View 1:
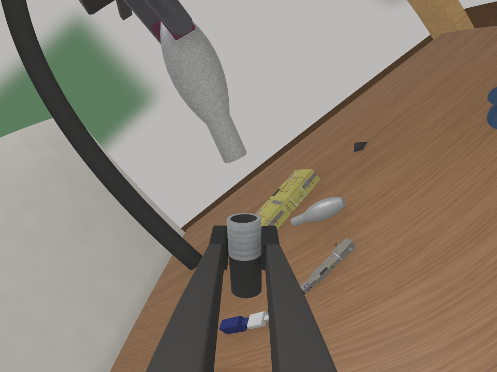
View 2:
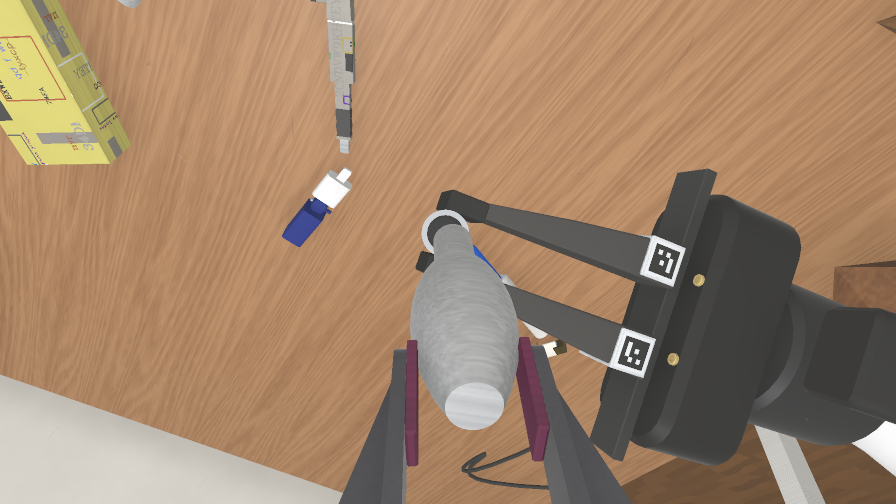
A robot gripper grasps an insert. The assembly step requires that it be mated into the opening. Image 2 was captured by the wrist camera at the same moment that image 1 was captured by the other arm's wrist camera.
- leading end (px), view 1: (235, 157)
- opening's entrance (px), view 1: (243, 218)
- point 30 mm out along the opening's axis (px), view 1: (241, 159)
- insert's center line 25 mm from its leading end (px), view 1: (213, 109)
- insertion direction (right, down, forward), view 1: [0.03, 0.98, 0.20]
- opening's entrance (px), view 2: (445, 233)
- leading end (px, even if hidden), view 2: (452, 241)
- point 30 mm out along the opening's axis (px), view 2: (449, 231)
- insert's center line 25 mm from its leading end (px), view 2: (457, 277)
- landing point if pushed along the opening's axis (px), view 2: (447, 242)
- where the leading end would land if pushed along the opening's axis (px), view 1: (238, 219)
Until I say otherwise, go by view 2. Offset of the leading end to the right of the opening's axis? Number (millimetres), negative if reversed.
1
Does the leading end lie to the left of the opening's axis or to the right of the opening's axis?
right
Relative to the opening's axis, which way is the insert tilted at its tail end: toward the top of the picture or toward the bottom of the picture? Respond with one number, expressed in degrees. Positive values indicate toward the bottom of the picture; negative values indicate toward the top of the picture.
23
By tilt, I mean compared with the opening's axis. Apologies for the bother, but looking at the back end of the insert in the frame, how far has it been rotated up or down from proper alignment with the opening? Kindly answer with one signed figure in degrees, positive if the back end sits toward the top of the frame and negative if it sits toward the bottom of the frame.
-23°
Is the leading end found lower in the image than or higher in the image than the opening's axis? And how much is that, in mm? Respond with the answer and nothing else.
3 mm lower
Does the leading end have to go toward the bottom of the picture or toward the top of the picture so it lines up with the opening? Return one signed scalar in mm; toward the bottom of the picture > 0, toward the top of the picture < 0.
-3
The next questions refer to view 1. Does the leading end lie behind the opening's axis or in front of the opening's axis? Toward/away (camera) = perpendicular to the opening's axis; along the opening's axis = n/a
in front
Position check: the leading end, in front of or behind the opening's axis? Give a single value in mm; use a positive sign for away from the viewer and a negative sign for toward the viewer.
-2
